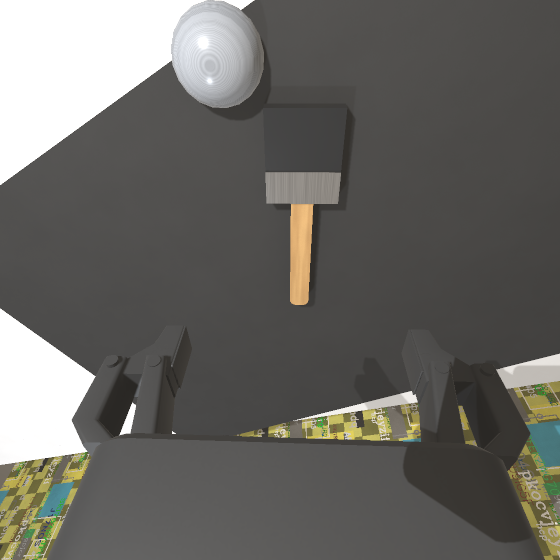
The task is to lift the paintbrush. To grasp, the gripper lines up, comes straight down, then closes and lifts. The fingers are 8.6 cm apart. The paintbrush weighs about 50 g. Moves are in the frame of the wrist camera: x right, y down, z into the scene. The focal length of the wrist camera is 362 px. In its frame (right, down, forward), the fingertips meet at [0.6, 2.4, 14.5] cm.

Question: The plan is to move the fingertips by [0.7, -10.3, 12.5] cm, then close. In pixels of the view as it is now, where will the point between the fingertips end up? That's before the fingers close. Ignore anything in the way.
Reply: [297, 173]

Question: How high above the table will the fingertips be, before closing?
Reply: 1.6 cm

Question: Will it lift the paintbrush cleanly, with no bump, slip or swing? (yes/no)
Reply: no

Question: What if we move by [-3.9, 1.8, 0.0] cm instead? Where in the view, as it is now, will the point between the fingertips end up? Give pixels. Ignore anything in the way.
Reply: [199, 385]

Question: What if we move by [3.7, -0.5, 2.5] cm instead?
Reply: [372, 319]
